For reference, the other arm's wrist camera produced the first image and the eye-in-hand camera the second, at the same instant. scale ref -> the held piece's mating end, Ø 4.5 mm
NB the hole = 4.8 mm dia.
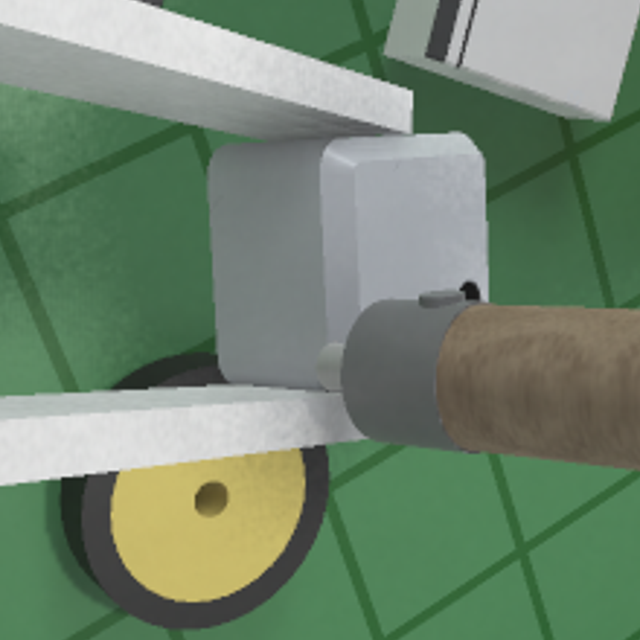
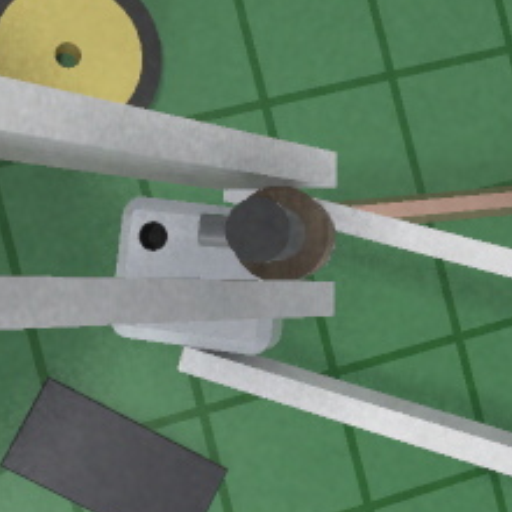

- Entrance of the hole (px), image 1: (469, 304)
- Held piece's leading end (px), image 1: (331, 366)
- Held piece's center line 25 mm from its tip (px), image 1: (570, 384)
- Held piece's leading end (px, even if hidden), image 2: (299, 237)
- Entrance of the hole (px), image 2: (153, 236)
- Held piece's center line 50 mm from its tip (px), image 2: (276, 233)
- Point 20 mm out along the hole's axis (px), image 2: (120, 232)
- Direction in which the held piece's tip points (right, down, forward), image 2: [0.11, -0.03, 0.99]
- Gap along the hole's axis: 0.3 mm
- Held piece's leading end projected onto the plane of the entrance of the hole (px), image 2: (299, 237)
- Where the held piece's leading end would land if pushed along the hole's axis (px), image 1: (328, 366)

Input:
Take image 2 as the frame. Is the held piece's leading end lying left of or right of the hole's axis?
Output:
Right

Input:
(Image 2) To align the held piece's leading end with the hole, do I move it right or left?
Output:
Left

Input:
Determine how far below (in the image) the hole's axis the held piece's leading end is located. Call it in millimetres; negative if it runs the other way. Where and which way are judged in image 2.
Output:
0.4

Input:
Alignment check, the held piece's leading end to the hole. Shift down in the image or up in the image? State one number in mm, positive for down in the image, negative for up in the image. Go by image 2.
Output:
-0.4

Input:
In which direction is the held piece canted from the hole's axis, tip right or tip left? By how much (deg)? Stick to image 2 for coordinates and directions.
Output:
Left, 4 degrees

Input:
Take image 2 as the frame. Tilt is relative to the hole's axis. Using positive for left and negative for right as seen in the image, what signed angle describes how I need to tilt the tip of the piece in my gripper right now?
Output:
-4°

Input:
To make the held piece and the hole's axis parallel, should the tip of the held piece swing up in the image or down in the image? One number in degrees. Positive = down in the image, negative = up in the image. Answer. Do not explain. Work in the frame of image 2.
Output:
1

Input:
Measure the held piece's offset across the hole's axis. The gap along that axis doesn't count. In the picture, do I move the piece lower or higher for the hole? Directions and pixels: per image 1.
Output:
Move it higher in the picture.
